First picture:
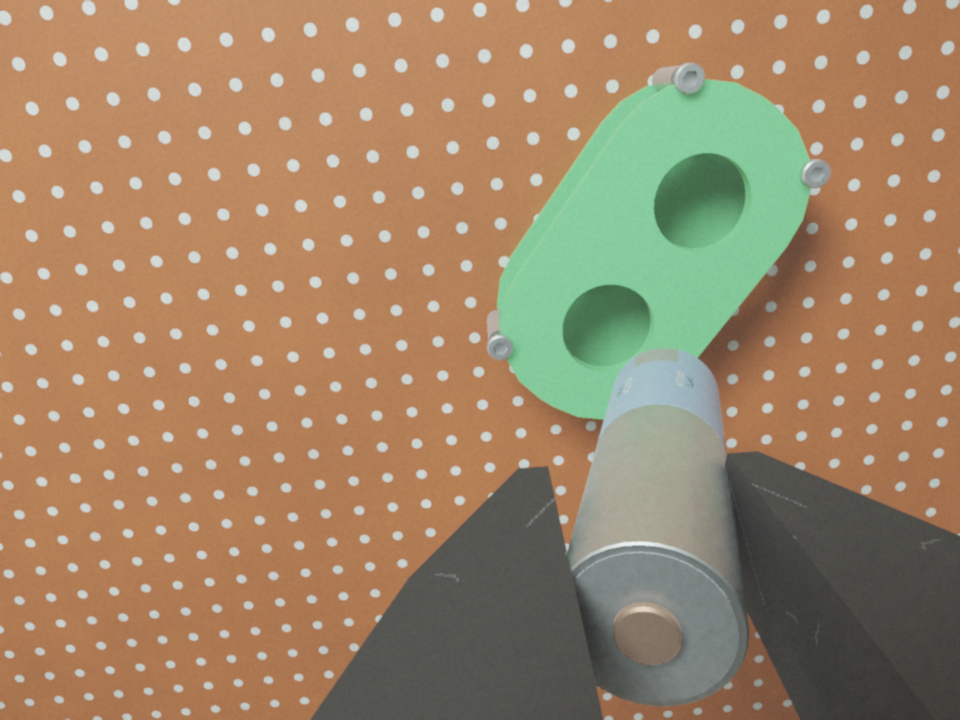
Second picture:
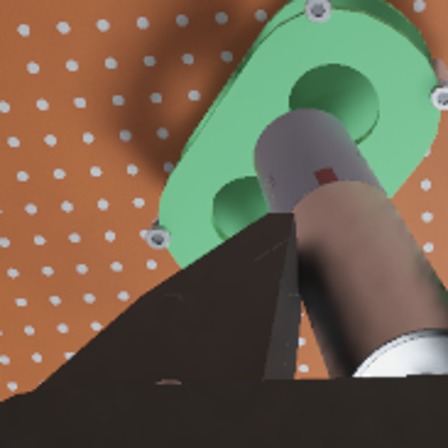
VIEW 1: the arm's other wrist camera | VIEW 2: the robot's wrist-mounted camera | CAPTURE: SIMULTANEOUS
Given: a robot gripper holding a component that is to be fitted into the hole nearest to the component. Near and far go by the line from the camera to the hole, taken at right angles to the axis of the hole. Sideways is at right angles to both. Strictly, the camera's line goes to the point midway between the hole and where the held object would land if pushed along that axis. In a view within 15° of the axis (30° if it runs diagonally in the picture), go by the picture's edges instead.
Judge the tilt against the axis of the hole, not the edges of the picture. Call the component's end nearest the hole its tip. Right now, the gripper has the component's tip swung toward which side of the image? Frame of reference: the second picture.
Left
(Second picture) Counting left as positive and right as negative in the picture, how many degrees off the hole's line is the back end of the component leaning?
-16°
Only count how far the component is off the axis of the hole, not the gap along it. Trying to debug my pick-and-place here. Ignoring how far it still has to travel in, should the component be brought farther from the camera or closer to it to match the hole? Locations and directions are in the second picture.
Farther
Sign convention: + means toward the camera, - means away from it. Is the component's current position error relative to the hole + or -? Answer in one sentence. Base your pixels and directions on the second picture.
The error is +.
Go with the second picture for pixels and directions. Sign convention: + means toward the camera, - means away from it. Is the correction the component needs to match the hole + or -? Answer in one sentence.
The correction is -.
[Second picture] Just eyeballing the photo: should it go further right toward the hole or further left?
It should go further right.
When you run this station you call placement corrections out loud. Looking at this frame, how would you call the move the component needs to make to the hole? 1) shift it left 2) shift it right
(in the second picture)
2
